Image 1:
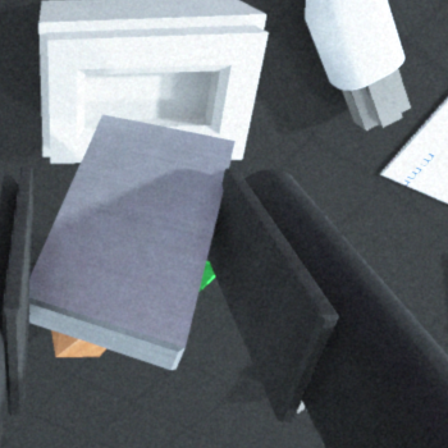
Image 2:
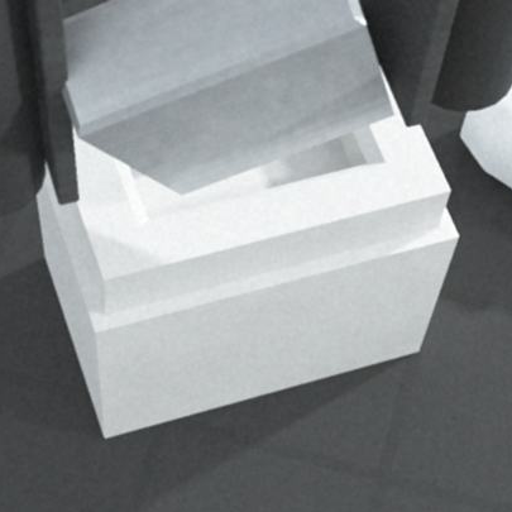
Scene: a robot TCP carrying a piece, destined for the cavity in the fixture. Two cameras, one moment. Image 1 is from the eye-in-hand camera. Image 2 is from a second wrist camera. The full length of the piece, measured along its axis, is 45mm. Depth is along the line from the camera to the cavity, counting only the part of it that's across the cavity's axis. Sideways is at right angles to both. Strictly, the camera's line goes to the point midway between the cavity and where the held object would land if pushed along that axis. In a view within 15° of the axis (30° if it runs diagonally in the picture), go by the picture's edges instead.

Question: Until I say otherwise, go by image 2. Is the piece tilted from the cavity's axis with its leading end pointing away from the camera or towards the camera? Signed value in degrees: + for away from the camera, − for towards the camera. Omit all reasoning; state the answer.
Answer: 30
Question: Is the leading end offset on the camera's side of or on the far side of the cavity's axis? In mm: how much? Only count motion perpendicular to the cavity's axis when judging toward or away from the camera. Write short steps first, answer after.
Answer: Image 2: leading end at [274, 116], cavity at [243, 143]
Image 1: leading end at [164, 141], cavity at [150, 103]
Let g be the gap along the axis, d the offset away from image 2's camera, and s the offset to the right in image 2
s ≈ 3.3 mm
In image 2 it looks 3.4 mm out along the axis: 0.61 g + 0.79 d - 0.01 s = 3.4
In image 1 it looks 8.3 mm out along the axis: 0.37 g - 0.57 d + 0.73 s = 8.3
Solving: g = 10.3 mm, d = -3.6 mm
Final answer: camera's side, 3.6 mm
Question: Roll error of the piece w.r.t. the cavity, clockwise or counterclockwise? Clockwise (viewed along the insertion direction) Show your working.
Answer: Across its leading end, its midline runs from [175, 154] to [376, 77]
Matched to the cavity, that would run from [176, 157] to [375, 74]
So it's rolled about 2° clockwise
Final answer: clockwise
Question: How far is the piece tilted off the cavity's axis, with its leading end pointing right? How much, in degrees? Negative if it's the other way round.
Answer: 10
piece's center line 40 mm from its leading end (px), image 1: [107, 309]
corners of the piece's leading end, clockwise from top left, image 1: [106, 115], [231, 139], [222, 168], [105, 143]
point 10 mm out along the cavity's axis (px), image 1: [158, 119]
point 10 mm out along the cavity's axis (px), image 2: [248, 90]
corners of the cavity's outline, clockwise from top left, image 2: [118, 132], [335, 79], [369, 155], [147, 211]
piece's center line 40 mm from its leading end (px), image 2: [209, 38]
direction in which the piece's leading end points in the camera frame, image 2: [0.19, -0.10, 0.98]
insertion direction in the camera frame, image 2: [-0.03, 0.39, 0.92]
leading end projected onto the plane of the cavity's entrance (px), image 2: [268, 170]
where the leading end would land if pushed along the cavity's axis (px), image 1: [155, 123]
